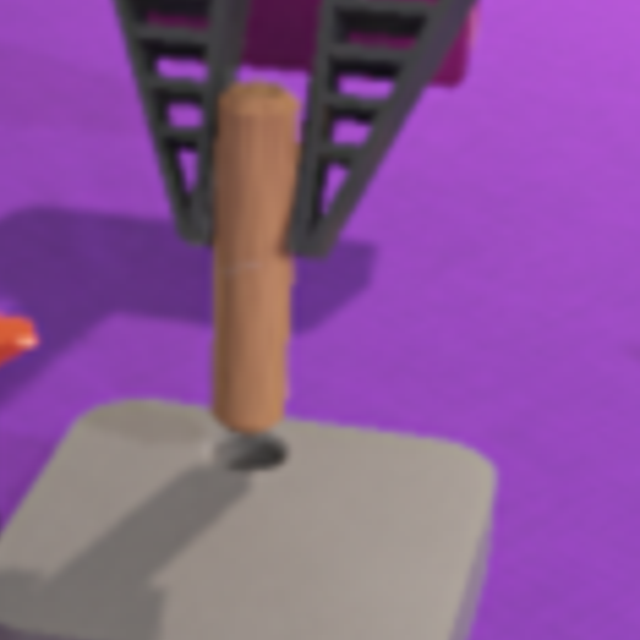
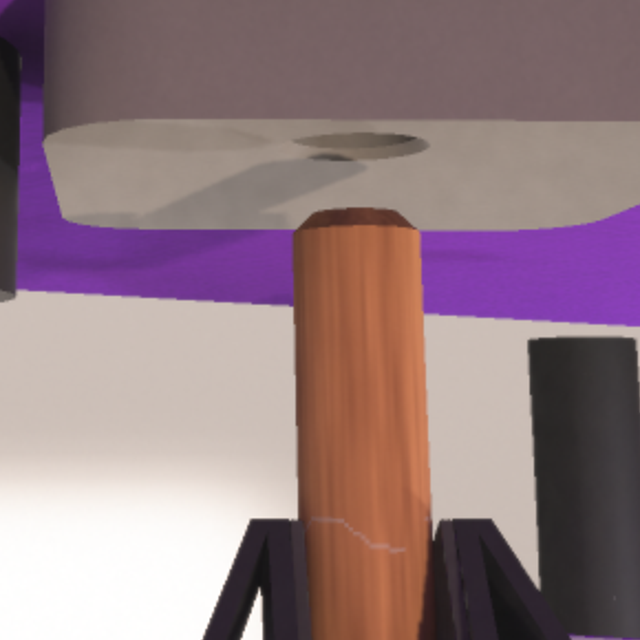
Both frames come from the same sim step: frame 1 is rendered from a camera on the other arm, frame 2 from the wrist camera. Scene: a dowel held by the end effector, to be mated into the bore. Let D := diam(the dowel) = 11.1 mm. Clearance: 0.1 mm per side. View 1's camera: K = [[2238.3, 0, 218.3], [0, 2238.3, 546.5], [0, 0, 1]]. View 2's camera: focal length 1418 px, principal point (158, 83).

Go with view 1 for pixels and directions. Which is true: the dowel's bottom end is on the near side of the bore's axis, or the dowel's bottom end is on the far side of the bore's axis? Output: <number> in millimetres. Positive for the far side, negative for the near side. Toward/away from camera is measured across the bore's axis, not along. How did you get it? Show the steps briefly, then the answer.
View 1: tip at (247, 422), bore at (247, 450)
View 2: tip at (354, 213), bore at (353, 147)
Let g be the gap along the axis, d the offset away from view 1's camera, and s the offset to the right in view 1
s ≈ -0.2 mm
In view 1 it looks 4.2 mm out along the axis: 0.88 g + 0.48 d = 4.2
In view 2 it looks 5.8 mm out along the axis: 0.98 g - 0.18 d - 0.01 s = 5.8
Solving: g = 5.6 mm, d = -1.6 mm
=> -1.6
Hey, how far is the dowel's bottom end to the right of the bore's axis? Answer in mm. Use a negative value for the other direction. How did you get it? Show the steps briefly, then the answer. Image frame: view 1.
Tip at (247, 422), bore at (247, 450)
Gap along the axis ≈ 5.6 mm
Pushed straight in, it lands at (245, 455)
Its miss has a component of 1.1 px left
Scale that way ≈ 6.7 px/mm
Offset = 1.1 / 6.7 = 0.2 mm
=> -0.2
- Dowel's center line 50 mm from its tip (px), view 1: (259, 96)
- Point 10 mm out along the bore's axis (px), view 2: (357, 261)
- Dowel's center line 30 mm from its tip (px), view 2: (366, 573)
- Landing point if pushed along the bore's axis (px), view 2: (352, 150)
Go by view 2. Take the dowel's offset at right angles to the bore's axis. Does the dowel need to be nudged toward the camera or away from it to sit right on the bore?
Toward it
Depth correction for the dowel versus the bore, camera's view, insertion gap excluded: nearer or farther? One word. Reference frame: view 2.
nearer
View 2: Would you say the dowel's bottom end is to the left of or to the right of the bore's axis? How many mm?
Left, 0.1 mm
